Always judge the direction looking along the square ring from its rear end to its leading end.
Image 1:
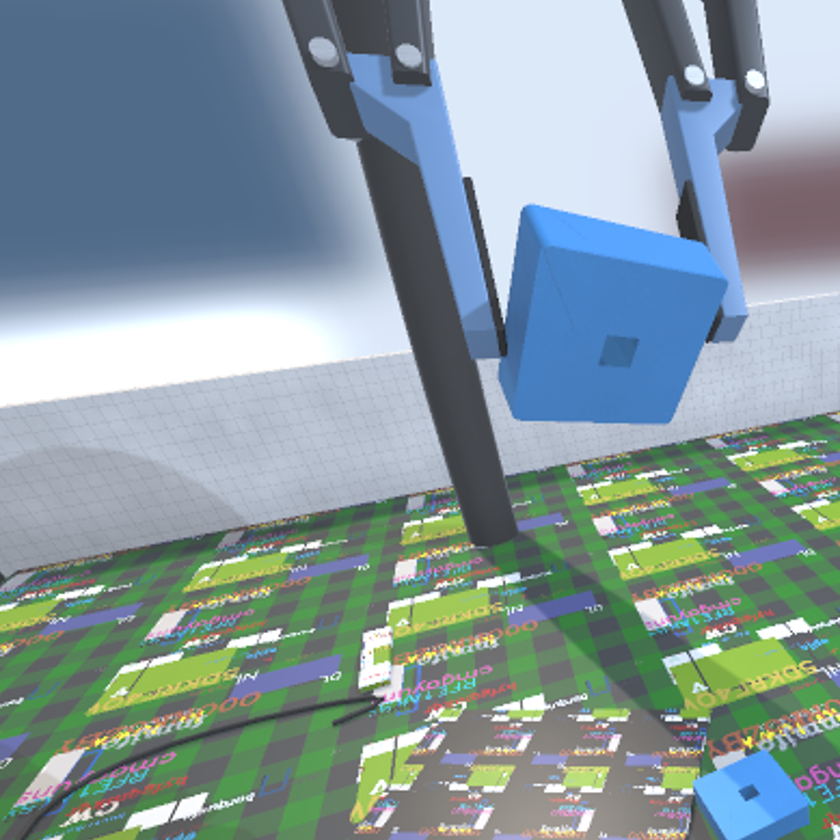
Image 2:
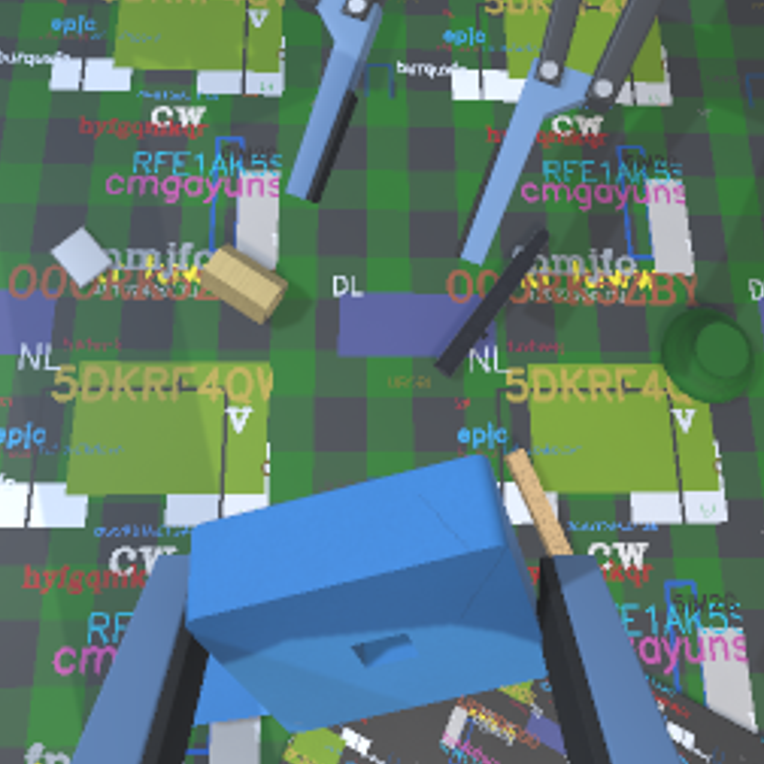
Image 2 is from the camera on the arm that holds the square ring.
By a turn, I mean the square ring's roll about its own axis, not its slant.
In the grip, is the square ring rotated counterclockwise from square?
yes

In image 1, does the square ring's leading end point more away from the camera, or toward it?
toward
